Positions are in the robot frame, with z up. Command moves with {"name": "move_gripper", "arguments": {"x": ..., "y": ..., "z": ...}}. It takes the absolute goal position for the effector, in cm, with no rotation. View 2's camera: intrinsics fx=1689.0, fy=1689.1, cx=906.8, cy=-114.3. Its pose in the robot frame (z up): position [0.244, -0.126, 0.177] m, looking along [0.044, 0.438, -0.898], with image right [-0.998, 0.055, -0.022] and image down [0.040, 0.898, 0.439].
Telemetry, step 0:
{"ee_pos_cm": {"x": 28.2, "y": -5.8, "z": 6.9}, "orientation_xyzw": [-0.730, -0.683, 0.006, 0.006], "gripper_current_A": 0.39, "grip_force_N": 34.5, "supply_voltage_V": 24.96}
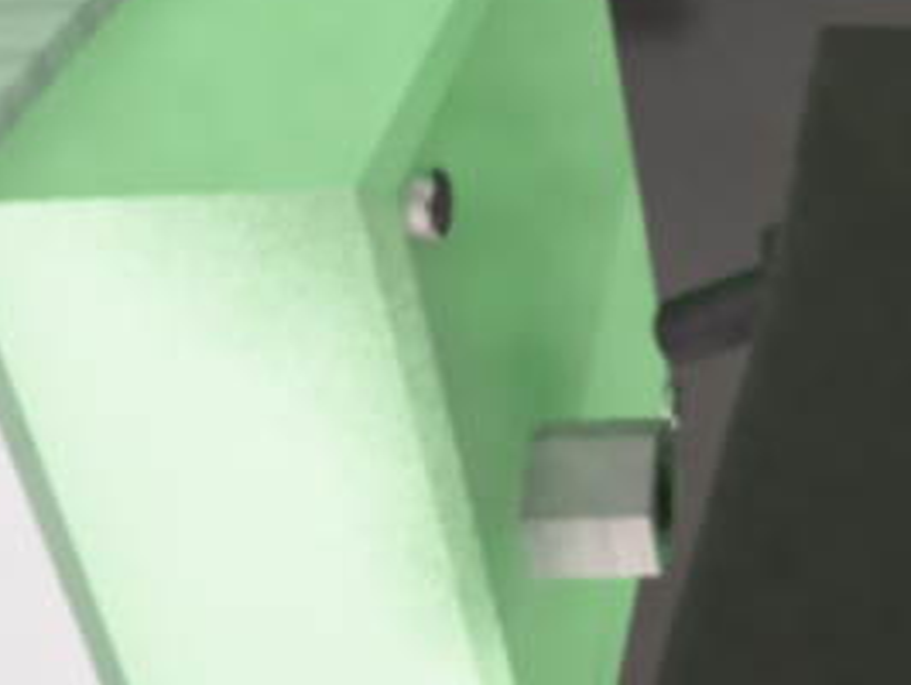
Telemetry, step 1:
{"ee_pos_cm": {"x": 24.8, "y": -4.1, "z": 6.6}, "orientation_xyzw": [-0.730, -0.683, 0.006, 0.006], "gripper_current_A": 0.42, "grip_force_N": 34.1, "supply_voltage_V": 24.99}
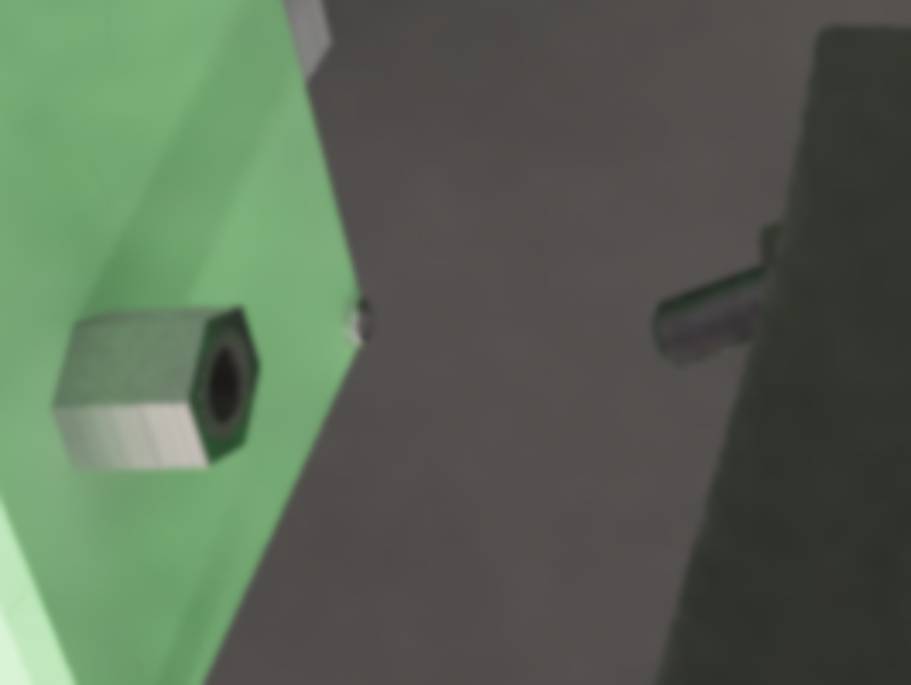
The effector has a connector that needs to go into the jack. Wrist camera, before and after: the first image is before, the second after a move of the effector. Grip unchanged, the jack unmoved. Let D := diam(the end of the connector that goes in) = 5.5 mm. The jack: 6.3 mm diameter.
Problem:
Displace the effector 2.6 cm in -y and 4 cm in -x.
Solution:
{"name": "move_gripper", "arguments": {"x": 20.8, "y": -6.7, "z": 6.6}}
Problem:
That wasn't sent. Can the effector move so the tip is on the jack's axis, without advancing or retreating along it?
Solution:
{"name": "move_gripper", "arguments": {"x": 24.8, "y": -3.8, "z": 6.6}}
